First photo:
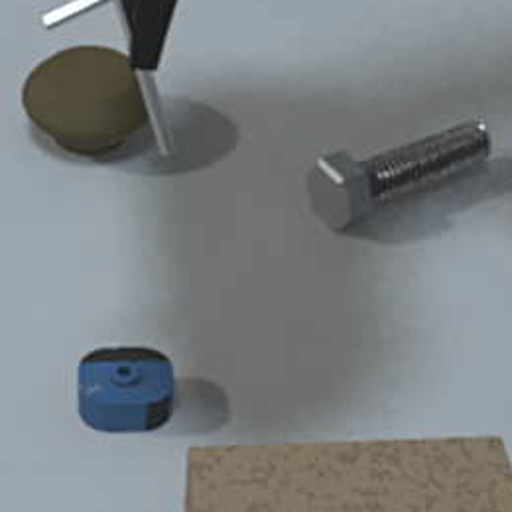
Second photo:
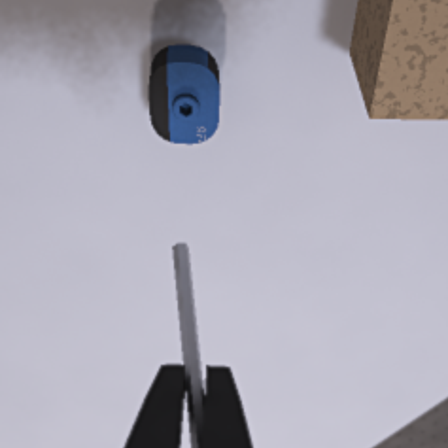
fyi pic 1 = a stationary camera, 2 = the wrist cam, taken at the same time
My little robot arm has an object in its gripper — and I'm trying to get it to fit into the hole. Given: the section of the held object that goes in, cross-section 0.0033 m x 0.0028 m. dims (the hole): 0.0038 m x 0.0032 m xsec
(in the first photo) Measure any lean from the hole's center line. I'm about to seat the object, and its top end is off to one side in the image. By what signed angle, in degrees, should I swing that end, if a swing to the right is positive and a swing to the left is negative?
14.2°
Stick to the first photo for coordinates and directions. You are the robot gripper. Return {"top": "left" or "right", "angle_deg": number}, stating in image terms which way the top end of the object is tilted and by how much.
{"top": "left", "angle_deg": 14.2}
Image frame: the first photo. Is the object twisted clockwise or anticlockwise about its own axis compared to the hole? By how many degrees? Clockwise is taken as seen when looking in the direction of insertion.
Can't tell exactly from this view: probably between 1.0° clockwise and 35.0° anticlockwise. A closer look or another angle would help.
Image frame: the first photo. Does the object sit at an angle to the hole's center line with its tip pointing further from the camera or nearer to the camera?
Further
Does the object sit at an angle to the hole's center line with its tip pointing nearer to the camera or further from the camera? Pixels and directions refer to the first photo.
Further
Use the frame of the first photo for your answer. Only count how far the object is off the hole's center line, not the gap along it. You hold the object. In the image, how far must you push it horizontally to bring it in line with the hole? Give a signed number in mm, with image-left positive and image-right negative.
+8 mm
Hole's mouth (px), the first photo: (124, 370)
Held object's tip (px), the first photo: (168, 151)
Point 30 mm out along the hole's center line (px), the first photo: (127, 277)
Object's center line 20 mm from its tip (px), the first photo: (147, 83)
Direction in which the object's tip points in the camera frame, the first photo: [0.25, 0.65, 0.72]
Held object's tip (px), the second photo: (180, 246)
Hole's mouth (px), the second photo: (185, 110)
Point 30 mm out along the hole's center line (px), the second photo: (183, 175)
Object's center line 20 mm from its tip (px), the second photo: (189, 337)
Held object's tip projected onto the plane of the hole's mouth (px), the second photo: (186, 80)
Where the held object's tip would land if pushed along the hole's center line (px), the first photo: (159, 370)
